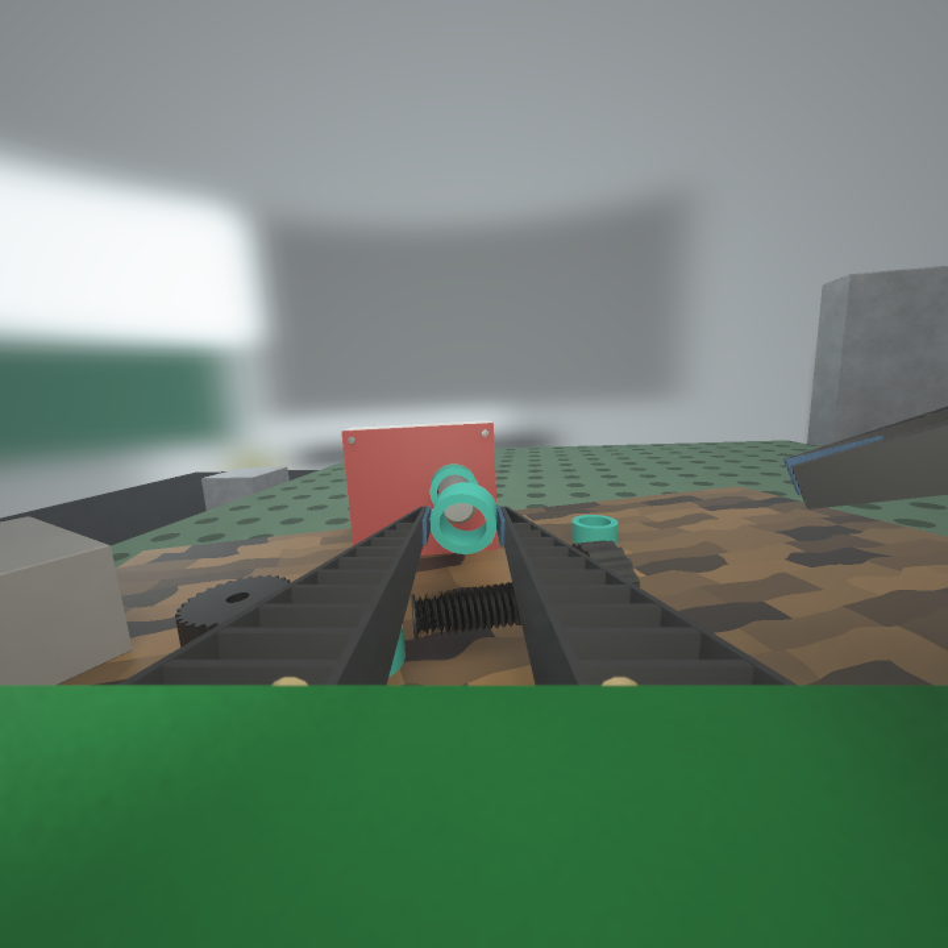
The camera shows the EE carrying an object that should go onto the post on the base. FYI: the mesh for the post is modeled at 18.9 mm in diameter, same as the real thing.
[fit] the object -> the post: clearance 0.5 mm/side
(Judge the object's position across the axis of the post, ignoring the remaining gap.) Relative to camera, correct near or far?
Far
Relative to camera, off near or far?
Near
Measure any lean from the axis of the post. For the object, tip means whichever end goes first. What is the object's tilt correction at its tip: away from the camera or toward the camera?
The tip needs 7° away from the camera.
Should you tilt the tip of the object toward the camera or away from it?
away
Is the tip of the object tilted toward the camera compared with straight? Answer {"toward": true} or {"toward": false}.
{"toward": true}
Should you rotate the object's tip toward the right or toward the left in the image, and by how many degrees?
Toward the left, 12°
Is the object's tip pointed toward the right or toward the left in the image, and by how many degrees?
Toward the right, 12°
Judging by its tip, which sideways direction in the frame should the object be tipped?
Left
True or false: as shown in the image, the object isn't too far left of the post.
True
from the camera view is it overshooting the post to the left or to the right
to the right
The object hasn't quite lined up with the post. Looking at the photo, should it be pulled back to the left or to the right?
It should be pulled back to the left.
